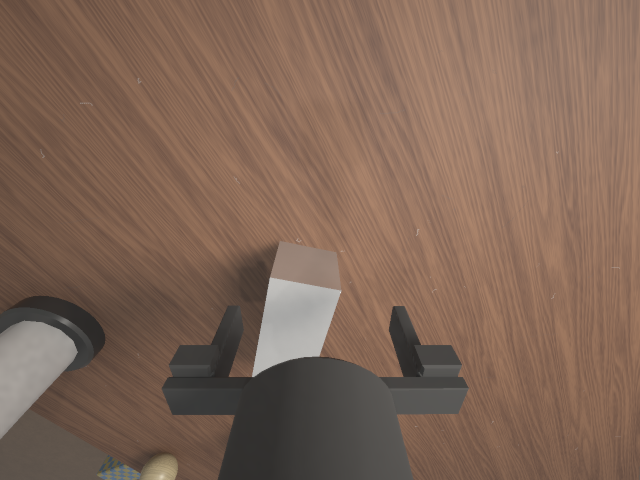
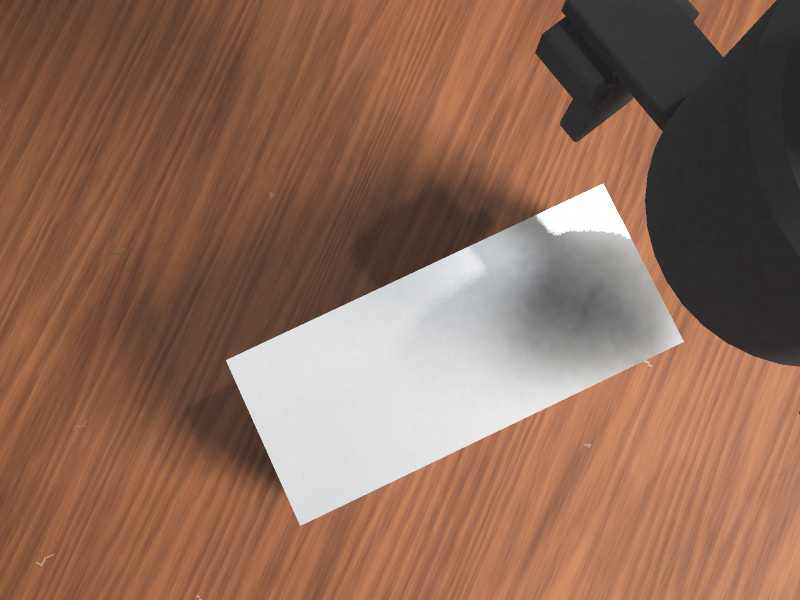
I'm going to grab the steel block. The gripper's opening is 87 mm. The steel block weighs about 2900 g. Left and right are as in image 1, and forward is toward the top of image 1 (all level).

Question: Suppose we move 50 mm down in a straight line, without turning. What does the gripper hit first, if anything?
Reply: Nothing
